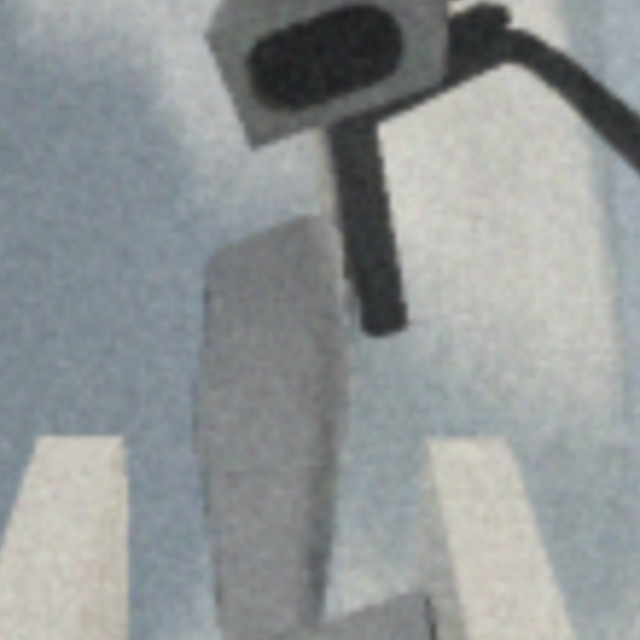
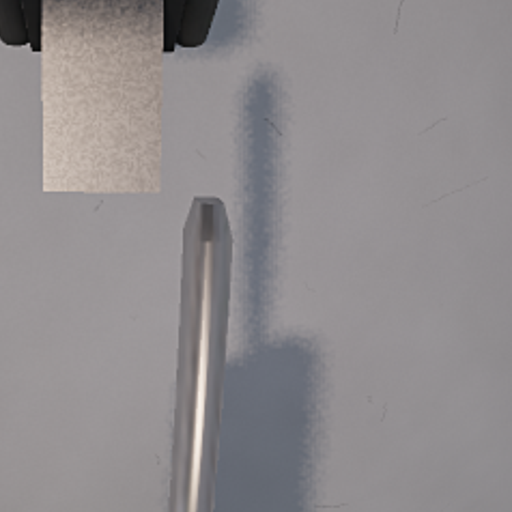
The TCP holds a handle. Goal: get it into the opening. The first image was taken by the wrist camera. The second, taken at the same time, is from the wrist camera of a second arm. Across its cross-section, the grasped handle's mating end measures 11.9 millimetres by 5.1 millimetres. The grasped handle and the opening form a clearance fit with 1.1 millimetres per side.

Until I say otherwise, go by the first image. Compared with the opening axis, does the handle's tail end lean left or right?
right
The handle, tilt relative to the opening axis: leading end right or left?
left
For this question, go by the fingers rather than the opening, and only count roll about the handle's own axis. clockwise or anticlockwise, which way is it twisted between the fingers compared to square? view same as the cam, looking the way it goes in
anticlockwise
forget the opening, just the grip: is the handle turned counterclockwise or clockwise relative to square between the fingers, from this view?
counterclockwise
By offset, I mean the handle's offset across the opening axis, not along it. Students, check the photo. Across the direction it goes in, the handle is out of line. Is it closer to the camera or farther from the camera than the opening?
Farther
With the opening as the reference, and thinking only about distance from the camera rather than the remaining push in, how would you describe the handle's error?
Further from the camera than the target
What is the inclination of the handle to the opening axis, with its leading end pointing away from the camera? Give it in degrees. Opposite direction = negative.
4
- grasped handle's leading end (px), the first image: (273, 244)
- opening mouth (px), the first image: (323, 58)
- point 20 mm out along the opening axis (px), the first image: (306, 122)
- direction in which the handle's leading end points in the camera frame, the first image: [0.02, -0.36, 0.93]
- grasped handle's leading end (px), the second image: (208, 200)
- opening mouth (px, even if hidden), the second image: (101, 174)
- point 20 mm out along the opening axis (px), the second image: (100, 350)
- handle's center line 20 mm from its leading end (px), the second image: (200, 360)
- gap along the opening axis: 4.7 mm
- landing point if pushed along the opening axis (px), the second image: (210, 161)
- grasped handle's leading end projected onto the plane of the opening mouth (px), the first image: (278, 227)
